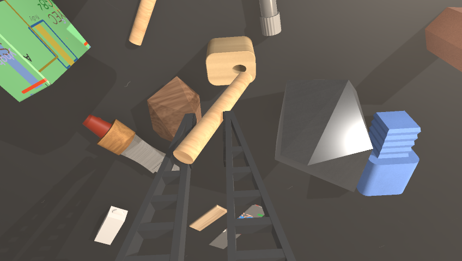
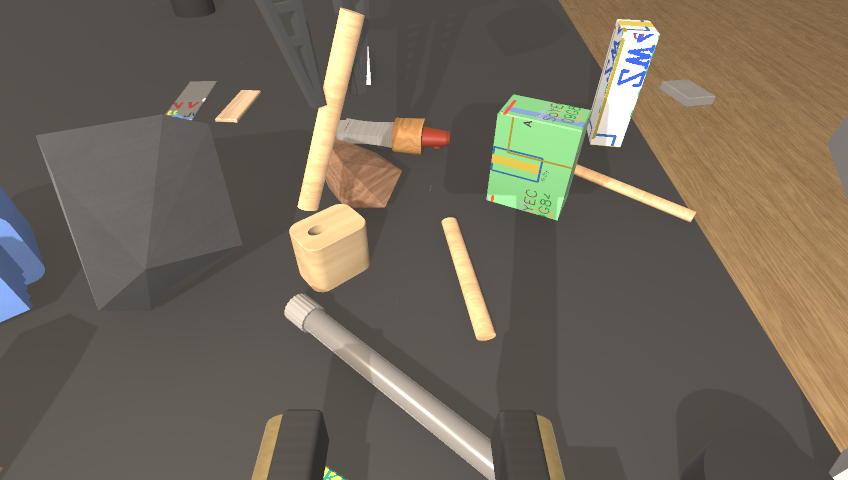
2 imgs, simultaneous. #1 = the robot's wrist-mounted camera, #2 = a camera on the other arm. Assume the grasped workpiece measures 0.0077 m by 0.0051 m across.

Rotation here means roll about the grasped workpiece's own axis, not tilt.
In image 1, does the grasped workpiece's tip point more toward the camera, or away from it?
Away
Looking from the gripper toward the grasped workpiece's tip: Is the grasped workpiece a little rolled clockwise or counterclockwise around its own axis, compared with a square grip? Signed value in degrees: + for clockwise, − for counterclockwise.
+19
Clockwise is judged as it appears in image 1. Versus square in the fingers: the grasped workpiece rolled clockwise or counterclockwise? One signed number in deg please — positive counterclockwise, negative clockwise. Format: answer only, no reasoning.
-19
